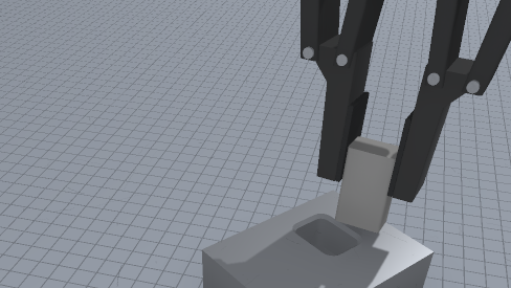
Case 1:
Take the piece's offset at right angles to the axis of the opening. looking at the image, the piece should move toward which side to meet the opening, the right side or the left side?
the left side
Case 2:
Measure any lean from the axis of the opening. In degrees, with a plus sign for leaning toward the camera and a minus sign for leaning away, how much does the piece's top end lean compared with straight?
-5°
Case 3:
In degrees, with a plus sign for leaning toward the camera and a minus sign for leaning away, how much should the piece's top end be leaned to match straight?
+5°
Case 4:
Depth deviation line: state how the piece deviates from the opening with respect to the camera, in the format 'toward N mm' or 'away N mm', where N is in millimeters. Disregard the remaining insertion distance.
away 7 mm
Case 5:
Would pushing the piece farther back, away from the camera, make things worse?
Yes
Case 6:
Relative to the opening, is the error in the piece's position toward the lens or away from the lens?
Away from the lens
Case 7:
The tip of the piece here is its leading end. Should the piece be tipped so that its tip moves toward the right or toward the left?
Its tip should move toward the right.
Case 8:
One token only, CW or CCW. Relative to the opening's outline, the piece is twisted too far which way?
CCW
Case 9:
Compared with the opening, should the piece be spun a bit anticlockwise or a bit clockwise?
clockwise
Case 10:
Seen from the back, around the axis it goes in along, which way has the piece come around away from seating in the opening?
Counterclockwise
